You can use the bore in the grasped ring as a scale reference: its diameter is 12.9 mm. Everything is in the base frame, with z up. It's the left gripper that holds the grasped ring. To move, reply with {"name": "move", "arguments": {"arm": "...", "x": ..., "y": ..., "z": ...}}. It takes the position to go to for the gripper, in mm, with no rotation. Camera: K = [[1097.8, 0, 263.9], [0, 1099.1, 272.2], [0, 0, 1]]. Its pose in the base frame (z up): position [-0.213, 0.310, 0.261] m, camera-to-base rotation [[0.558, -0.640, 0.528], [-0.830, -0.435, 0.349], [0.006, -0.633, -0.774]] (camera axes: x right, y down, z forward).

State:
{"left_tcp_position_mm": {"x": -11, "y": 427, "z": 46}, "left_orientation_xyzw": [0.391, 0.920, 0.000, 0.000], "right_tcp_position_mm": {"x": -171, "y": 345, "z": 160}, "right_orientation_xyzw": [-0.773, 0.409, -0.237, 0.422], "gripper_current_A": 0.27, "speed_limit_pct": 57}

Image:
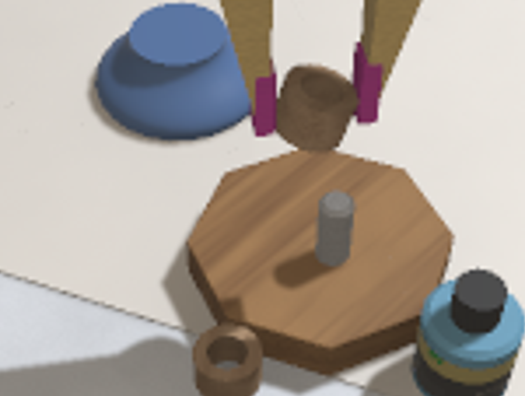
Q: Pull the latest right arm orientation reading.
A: [-0.773, 0.409, -0.237, 0.422]

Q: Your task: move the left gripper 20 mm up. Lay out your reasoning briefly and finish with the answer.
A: Now at {"x": -11, "y": 427, "z": 46}
Move by {"x": 0, "y": 0, "z": 20}
x: -11 + 0 = -11
y: 427 + 0 = 427
z: 46 + 20 = 66
Answer: {"name": "move", "arguments": {"arm": "left", "x": -11, "y": 427, "z": 66}}
